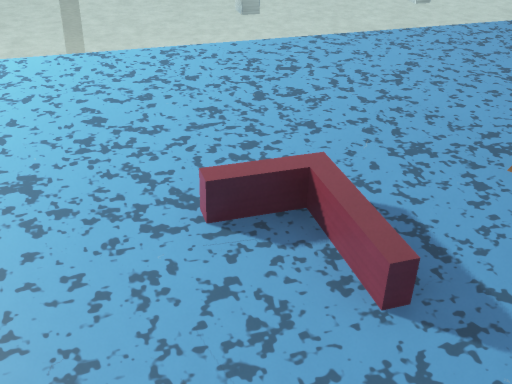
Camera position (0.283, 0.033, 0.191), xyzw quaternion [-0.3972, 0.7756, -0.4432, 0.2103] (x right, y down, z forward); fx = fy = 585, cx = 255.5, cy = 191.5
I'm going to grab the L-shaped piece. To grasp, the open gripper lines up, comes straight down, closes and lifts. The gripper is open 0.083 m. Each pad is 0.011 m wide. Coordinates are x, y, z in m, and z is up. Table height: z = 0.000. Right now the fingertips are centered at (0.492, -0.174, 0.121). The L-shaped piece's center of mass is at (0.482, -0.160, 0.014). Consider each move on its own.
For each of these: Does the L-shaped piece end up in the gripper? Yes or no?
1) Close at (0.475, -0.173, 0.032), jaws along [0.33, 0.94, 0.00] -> No
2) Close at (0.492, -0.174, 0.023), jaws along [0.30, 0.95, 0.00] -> Yes
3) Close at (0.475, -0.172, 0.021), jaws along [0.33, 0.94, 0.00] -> Yes
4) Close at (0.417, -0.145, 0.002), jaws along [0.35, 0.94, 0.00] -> Yes
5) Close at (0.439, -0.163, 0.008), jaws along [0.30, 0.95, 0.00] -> Yes
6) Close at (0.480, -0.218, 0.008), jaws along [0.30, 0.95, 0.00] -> No
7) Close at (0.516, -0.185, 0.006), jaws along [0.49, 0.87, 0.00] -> No
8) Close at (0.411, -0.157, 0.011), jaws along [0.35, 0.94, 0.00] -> Yes
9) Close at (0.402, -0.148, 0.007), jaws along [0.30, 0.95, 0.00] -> No
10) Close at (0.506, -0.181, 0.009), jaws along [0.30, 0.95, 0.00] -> No
